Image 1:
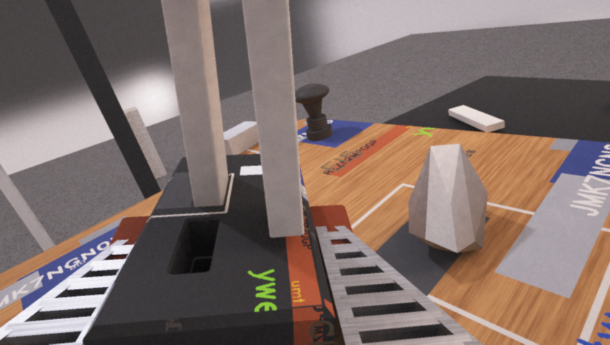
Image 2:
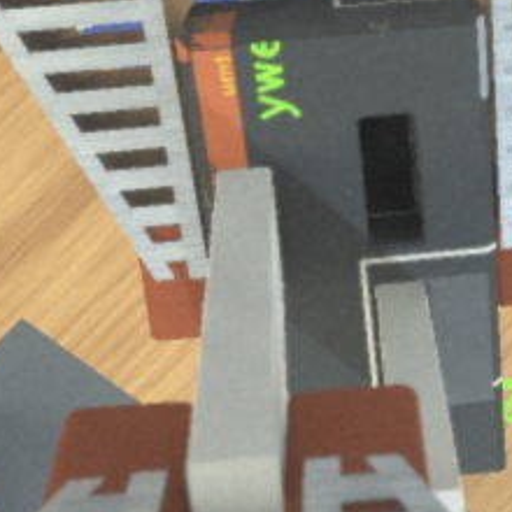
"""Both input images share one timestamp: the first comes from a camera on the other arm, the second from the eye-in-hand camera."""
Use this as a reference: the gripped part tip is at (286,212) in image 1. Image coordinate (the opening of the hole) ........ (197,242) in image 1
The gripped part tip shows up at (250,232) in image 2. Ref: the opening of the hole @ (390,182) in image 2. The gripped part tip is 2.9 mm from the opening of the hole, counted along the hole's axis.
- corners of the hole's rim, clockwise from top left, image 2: (356,119), (413,113), (423,241), (369,247)
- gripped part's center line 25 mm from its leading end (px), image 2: (248,338)
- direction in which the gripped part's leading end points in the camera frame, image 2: [-0.14, -0.40, 0.90]
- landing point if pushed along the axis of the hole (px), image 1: (286,225)
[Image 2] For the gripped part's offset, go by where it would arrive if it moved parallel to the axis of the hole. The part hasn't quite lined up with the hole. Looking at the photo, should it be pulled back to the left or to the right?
It should be pulled back to the right.
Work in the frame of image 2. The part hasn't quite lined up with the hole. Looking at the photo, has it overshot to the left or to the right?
It has overshot to the left.
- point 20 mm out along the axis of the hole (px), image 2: (401,254)
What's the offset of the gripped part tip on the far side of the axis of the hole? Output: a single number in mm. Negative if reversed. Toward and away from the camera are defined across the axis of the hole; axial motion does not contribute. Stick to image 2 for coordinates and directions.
5.1
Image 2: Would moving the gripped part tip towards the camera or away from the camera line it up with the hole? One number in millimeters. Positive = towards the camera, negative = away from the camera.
5.1
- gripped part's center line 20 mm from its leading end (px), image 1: (276,106)
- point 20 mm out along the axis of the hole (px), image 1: (179,133)
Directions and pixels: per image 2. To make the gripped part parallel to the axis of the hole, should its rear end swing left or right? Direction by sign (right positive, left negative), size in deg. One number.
-3
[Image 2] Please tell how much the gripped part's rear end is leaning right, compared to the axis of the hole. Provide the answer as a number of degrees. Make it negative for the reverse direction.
3
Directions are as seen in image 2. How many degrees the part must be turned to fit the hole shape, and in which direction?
2° counterclockwise
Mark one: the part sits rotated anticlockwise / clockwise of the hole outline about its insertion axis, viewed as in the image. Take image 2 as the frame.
clockwise
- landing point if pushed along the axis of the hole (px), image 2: (252,222)
